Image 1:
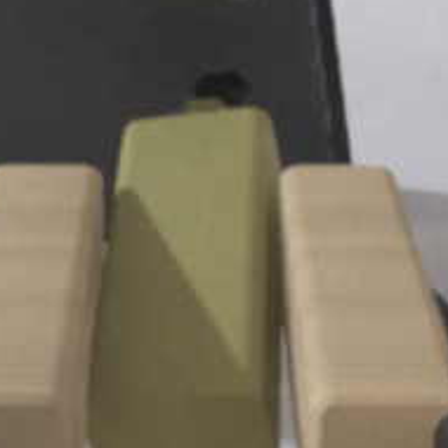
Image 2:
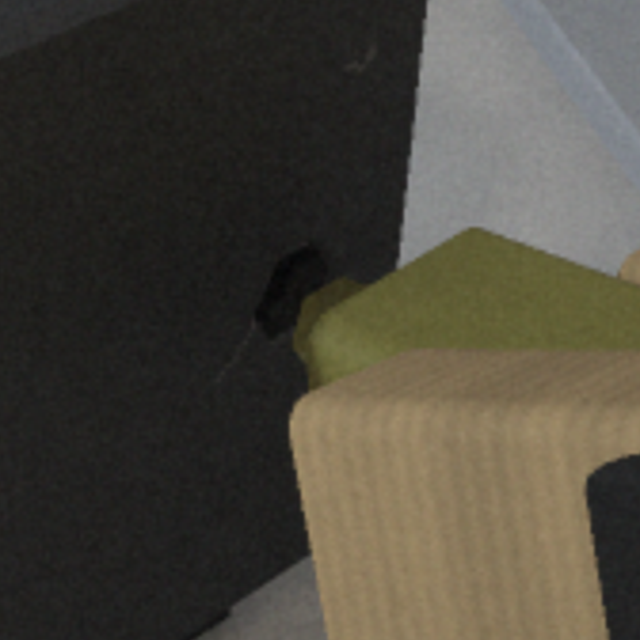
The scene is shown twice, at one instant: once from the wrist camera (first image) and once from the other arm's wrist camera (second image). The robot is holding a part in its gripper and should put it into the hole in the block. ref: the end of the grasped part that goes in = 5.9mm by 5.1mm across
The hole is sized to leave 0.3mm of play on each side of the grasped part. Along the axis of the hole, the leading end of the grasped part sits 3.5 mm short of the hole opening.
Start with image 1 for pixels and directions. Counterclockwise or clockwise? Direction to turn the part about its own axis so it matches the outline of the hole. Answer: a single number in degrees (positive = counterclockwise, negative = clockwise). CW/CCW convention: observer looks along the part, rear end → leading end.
-3
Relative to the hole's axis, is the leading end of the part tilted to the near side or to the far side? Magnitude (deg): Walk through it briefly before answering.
Leading end at (207, 117)
30 mm back along its center line: (188, 351)
If it were straight, that would be at (207, 382)
The difference has a component of 26.9 px to the near side
At about 6.48 px/mm, that's 26.9 / 6.48 = 4.2 mm
Its rear end leans asin(4.2 / 30) = 8° that way, so its leading end points to the far side
Final answer: Far side, 8 degrees
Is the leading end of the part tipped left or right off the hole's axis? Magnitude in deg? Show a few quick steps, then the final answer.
Leading end at (207, 117)
30 mm back along its center line: (188, 351)
If it were straight, that would be at (207, 382)
The difference has a component of 18.4 px left
At about 11.67 px/mm, that's 18.4 / 11.67 = 1.6 mm
Its rear end leans asin(1.6 / 30) = 3° that way, so its leading end points right
Final answer: Right, 3 degrees
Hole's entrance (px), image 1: (222, 92)
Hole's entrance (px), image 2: (296, 293)
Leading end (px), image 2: (325, 324)
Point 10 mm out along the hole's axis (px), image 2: (428, 367)
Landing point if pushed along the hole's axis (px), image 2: (279, 298)
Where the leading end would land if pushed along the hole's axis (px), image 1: (207, 91)
